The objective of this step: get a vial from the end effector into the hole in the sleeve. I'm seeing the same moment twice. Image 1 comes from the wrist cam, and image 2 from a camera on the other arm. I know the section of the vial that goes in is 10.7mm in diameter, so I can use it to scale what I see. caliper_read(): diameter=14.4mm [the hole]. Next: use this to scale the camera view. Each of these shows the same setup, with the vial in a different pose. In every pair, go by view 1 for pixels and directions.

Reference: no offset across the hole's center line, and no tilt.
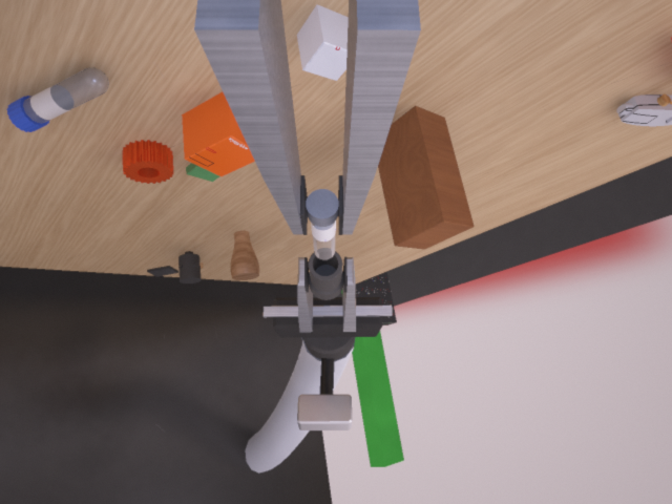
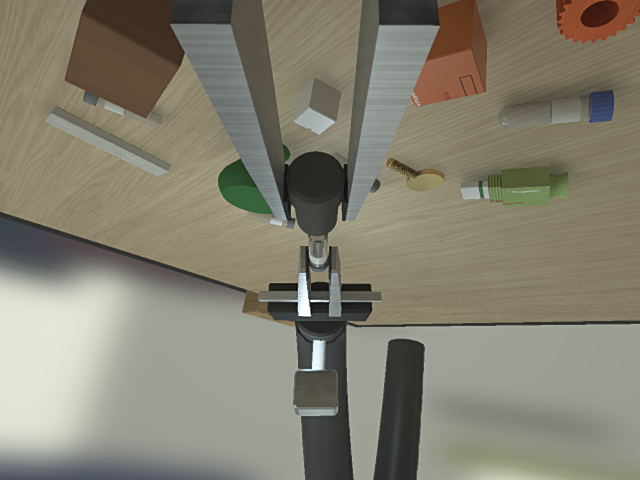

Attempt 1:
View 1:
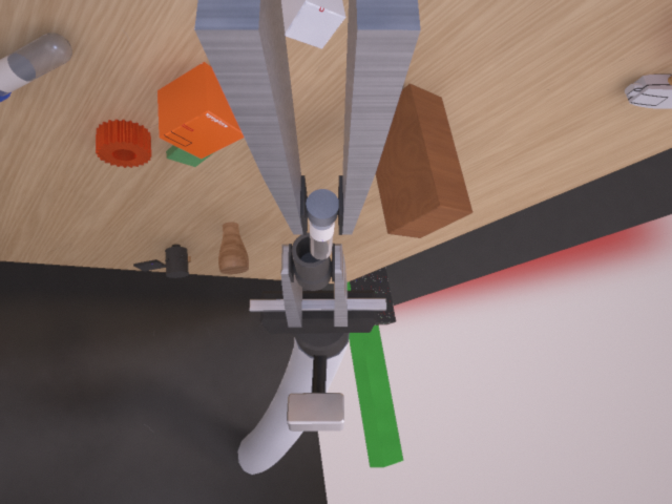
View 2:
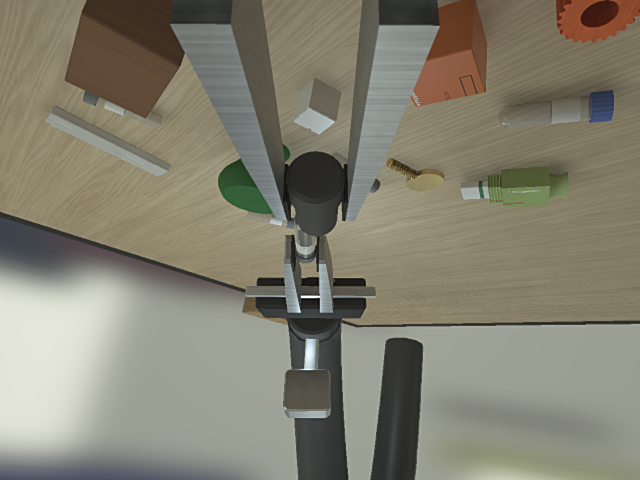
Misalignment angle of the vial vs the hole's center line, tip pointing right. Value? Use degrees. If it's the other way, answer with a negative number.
-2
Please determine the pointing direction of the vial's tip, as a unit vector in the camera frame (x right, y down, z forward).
[-0.05, 0.33, 0.94]
